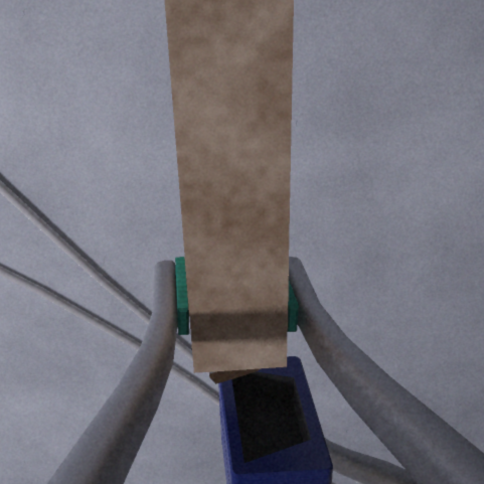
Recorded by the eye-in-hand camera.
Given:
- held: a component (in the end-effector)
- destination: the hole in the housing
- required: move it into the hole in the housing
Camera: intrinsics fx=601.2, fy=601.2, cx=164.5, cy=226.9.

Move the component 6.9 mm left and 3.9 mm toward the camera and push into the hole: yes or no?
No. That move goes the wrong way. Move the component 6.9 mm right and 3.9 mm toward the camera. Then slide it straight in.
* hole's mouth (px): (269, 408)
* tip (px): (233, 352)
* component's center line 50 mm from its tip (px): (224, 107)
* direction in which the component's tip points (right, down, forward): [0.08, 0.87, 0.48]
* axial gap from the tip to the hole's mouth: 11.2 mm
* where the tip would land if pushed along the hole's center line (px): (234, 394)
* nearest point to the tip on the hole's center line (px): (269, 366)
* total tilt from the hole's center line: 0°
